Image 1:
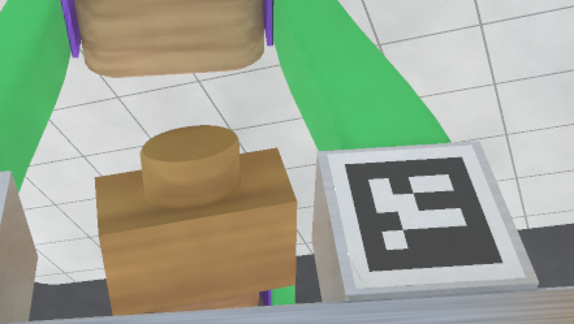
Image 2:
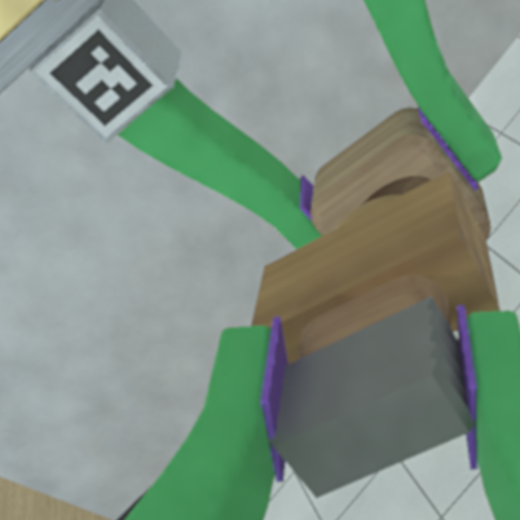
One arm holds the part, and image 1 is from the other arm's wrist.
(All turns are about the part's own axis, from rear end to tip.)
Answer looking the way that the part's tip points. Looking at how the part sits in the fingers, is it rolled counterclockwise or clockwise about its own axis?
counterclockwise

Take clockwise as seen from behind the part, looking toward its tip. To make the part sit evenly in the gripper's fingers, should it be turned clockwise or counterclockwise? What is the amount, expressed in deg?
25.4 degrees clockwise

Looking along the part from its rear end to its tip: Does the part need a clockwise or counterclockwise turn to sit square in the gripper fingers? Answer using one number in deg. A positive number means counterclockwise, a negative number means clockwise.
-25.4

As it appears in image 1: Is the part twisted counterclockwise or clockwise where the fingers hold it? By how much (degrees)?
25.4 degrees clockwise
